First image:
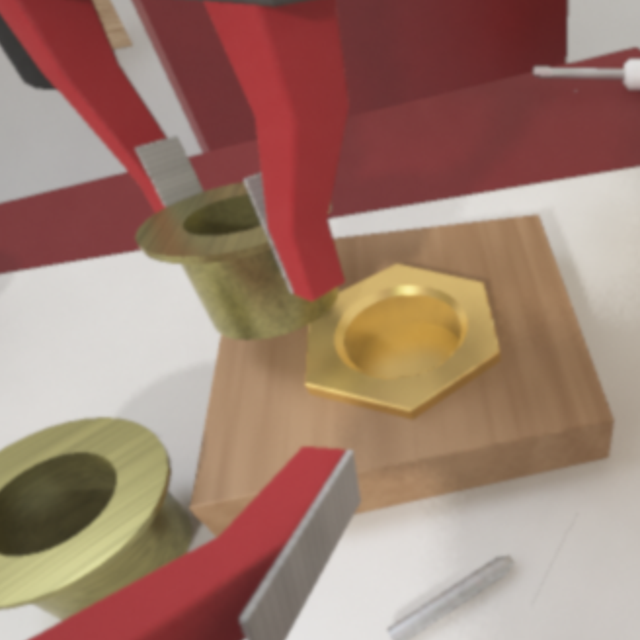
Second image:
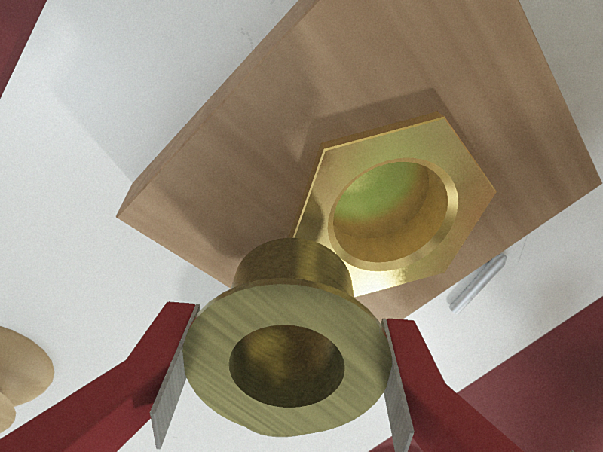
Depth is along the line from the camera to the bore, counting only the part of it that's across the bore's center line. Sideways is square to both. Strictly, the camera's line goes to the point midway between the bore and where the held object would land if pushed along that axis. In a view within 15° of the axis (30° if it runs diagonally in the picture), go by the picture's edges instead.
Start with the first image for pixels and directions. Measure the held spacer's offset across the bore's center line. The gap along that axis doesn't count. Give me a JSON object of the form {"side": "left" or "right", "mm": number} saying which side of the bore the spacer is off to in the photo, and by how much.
{"side": "left", "mm": 29.6}

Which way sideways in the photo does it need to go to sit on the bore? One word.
right

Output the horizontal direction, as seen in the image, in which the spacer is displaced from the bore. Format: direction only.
left

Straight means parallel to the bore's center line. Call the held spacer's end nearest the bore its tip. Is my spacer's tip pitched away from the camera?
No.

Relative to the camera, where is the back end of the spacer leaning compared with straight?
Away from the camera

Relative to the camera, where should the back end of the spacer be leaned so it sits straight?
Toward the camera
